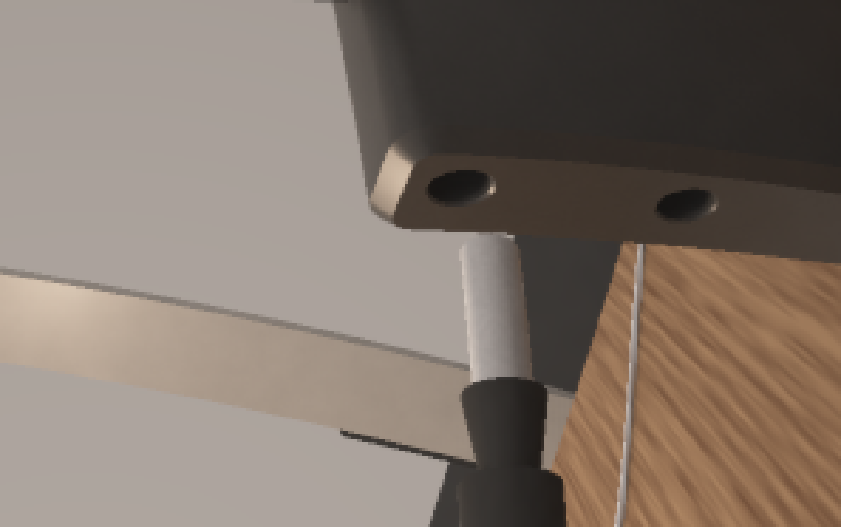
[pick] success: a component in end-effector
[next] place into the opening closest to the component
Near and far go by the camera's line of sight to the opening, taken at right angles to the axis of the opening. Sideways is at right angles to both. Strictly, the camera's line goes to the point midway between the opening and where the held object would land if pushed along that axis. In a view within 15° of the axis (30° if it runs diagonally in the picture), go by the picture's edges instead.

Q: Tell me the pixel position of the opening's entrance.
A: (460, 188)

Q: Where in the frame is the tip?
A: (489, 249)

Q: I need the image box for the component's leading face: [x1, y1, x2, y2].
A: [460, 233, 518, 264]

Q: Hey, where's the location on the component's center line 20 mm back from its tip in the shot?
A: (505, 418)

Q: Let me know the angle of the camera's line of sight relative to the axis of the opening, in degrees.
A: 58 deg

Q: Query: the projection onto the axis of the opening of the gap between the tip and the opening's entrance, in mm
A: 9.7 mm

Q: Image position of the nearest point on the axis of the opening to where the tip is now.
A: (474, 262)

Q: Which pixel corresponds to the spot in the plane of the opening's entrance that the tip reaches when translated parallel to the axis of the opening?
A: (474, 174)

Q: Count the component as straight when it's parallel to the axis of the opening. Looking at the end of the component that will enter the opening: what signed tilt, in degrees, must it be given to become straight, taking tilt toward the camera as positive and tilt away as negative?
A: 3°

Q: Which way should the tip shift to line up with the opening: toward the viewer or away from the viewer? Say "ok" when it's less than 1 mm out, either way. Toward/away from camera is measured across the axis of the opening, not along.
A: away

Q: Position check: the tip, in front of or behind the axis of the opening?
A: in front

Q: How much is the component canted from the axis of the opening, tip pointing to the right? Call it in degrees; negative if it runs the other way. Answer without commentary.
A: +4

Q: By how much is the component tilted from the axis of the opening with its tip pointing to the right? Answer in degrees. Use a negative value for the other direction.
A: +4

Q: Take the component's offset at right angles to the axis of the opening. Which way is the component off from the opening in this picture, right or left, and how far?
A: Right, 1.8 mm
